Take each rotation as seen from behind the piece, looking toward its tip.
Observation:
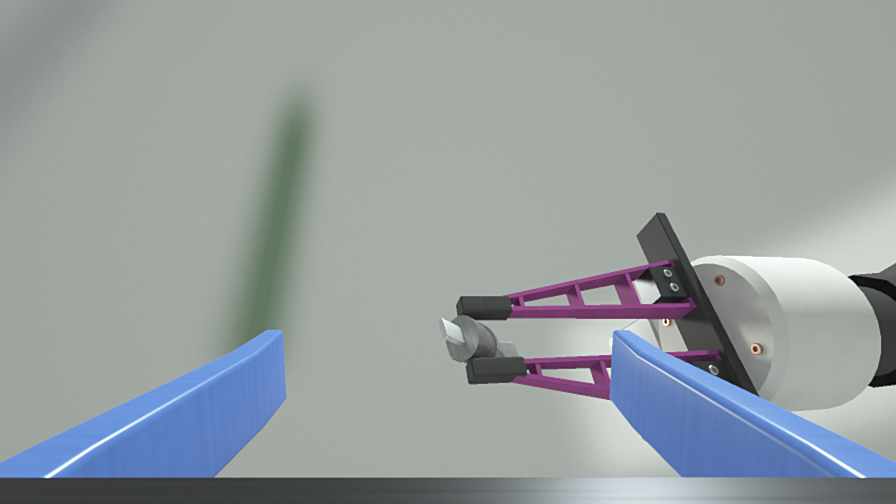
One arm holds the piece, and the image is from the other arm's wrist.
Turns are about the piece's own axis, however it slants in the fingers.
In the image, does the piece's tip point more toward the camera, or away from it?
toward
